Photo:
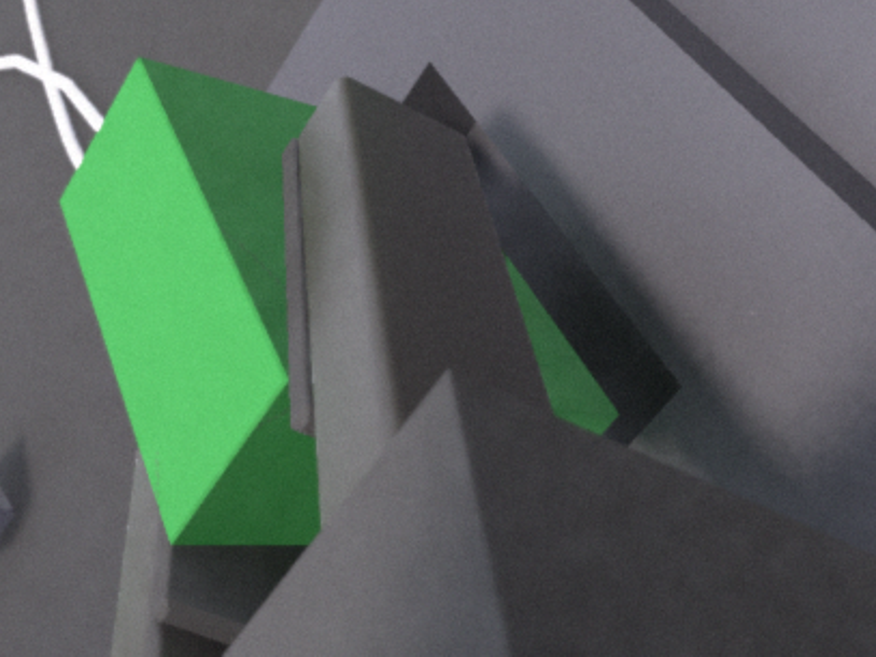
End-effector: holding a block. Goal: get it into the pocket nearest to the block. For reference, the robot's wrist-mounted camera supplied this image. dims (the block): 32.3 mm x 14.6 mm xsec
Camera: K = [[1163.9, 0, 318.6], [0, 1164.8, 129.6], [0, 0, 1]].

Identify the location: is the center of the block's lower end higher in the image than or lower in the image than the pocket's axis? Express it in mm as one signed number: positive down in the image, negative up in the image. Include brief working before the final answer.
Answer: Leading end at [459, 322], pocket at [462, 296]
Gap along the axis ≈ 0.2 mm
Pushed straight in, it lands at [461, 322]
Its miss has a component of 26.2 px down in the image
Scale that way ≈ 12.19 px/mm
Offset = 26.2 / 12.19 = 2.1 mm
Answer: 2.1
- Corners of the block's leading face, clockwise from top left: [422, 136], [620, 414], [504, 545], [340, 254]
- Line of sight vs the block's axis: 46°
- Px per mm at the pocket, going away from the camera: 8.5
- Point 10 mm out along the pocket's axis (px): [371, 280]
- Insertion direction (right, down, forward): [0.79, 0.21, 0.58]
